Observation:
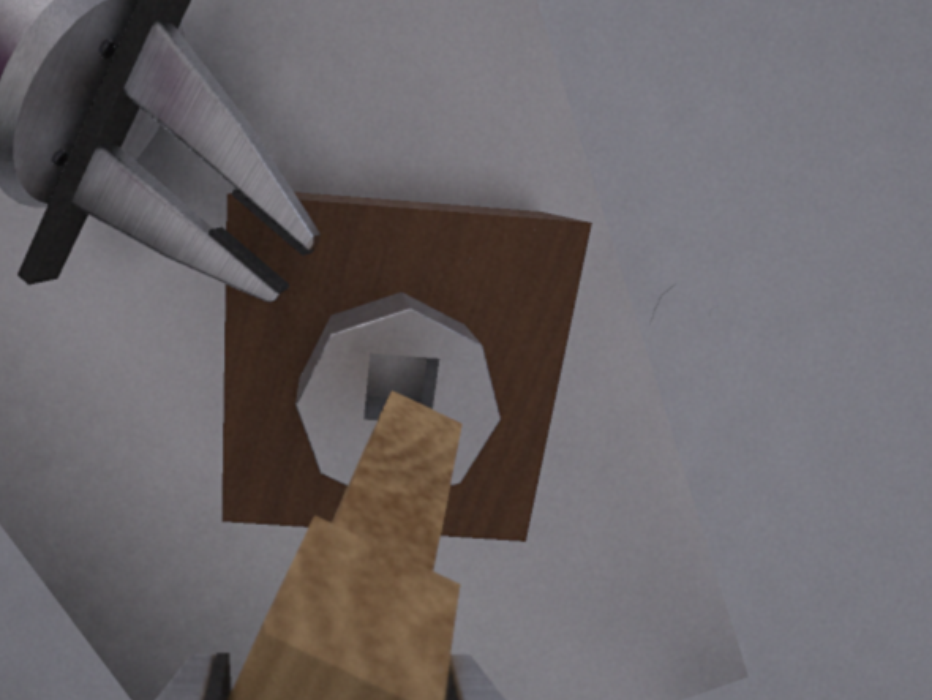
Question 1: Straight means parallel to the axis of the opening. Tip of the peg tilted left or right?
Right
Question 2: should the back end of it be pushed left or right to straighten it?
right
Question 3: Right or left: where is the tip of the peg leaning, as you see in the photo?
right
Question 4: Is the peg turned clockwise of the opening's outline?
Yes.
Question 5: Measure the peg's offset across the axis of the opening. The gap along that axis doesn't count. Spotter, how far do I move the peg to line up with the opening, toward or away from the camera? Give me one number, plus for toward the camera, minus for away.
+2.5 mm
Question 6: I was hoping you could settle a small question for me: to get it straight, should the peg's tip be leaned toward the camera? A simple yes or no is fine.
No
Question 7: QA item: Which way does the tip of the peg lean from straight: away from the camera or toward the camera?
The tip leans 2° toward the camera.
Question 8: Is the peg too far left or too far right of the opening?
left
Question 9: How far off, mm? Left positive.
1.1 mm
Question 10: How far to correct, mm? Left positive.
-1.1 mm
